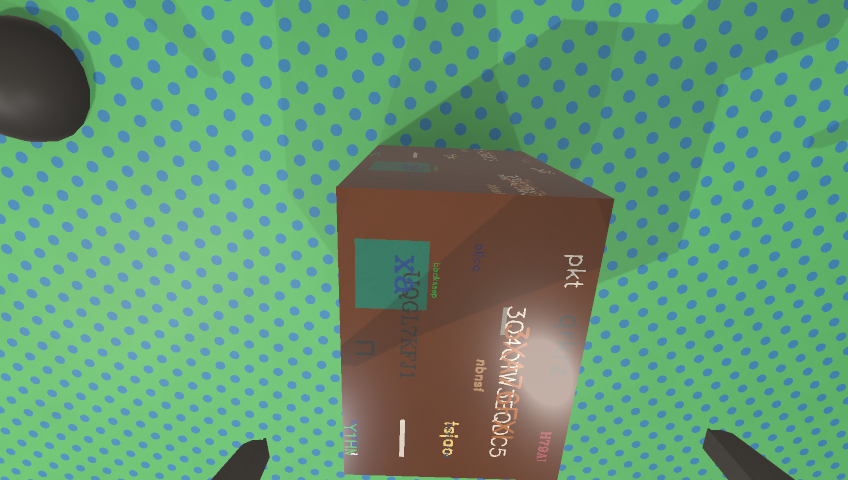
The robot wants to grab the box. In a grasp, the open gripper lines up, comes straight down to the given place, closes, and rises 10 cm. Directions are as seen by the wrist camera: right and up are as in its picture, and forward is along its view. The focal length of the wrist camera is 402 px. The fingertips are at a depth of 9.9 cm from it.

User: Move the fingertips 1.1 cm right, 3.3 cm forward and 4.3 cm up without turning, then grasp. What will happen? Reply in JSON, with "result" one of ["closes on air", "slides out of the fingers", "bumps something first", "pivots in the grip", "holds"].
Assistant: {"result": "holds"}
